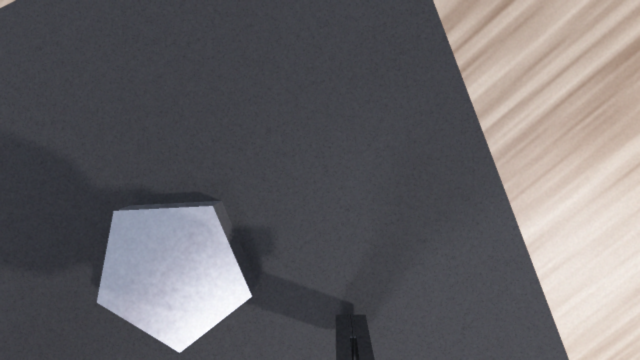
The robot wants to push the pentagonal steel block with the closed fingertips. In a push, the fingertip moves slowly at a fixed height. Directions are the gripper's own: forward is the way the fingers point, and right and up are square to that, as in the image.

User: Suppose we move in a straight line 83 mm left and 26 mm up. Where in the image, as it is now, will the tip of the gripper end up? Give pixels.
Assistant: (188, 278)

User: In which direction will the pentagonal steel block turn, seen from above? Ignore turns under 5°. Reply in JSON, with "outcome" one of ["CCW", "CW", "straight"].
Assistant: {"outcome": "straight"}
